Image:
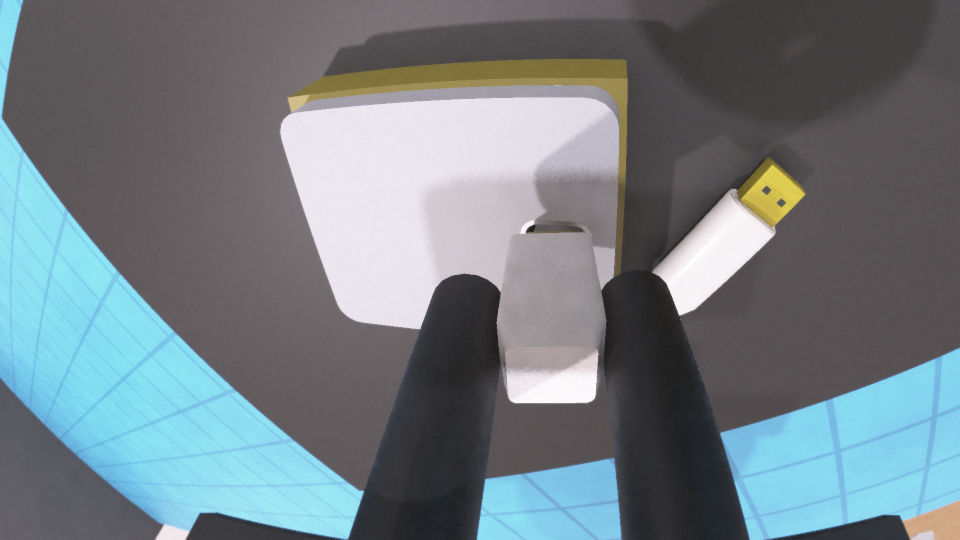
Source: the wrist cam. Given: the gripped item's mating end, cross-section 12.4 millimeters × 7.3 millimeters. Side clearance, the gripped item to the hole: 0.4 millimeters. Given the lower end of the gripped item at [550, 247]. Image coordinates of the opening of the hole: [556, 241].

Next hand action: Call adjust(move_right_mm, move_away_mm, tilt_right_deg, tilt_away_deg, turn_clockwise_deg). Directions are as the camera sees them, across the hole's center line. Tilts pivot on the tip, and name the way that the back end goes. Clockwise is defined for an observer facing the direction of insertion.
adjust(0.9, 0.5, -7, 9, 0)
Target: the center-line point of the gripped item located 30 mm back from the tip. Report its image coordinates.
[551, 337]
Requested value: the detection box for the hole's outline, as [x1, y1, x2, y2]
[525, 224, 587, 257]
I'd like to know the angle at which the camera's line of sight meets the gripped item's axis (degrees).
27.0 degrees
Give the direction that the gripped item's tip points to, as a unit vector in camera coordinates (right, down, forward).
[0.11, -0.50, 0.86]
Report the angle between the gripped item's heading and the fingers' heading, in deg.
0.0 degrees
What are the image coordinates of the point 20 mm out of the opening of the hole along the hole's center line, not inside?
[541, 303]
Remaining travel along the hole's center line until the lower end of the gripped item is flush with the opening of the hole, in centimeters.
0.33 cm
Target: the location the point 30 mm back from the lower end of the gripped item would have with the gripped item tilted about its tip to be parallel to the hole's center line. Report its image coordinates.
[522, 355]
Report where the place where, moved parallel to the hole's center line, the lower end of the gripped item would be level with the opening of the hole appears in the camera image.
[552, 238]
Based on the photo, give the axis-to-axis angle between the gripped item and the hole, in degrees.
11.7 degrees
